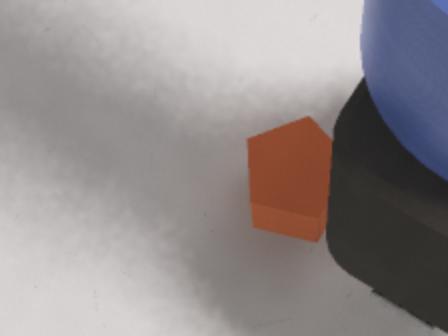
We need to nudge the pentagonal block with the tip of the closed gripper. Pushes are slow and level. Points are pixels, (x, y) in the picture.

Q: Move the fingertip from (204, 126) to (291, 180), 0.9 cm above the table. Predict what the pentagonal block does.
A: It slides along with almost no turn.
